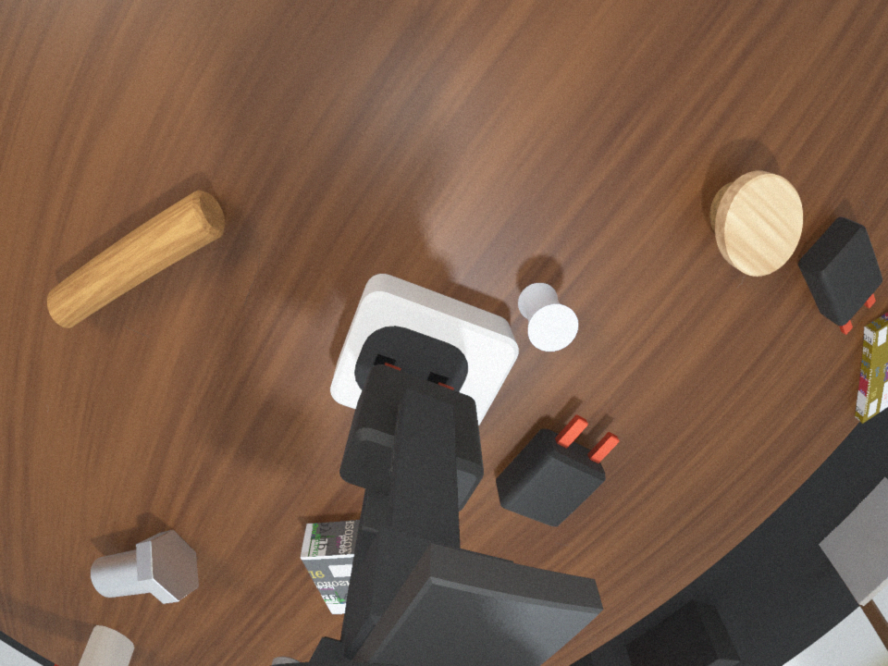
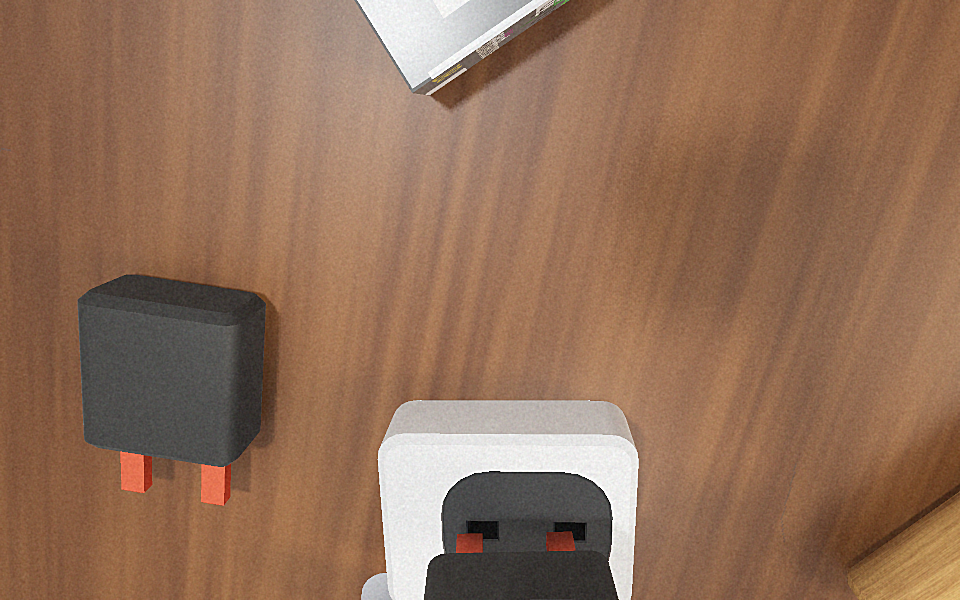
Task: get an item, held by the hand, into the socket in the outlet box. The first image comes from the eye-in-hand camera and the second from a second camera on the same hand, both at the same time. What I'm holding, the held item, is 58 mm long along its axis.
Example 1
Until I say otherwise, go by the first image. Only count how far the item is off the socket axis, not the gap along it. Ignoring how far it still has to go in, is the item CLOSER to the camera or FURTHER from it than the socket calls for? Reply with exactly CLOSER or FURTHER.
FURTHER
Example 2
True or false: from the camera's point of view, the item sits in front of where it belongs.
False
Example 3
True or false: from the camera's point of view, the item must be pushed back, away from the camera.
False
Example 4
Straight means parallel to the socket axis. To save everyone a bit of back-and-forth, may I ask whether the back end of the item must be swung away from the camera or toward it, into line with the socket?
Away
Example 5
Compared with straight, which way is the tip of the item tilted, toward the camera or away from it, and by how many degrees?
Away from the camera, 2°
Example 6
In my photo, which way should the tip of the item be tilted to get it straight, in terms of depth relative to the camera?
Toward the camera
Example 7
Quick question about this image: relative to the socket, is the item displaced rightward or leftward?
It's displaced rightward.
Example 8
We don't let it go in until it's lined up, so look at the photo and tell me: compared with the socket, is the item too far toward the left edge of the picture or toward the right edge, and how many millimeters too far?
Toward the right edge, 3 mm
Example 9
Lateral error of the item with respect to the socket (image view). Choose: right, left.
Right
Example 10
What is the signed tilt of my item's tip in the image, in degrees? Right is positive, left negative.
3°
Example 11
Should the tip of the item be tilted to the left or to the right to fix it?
The tip should be tilted to the left.
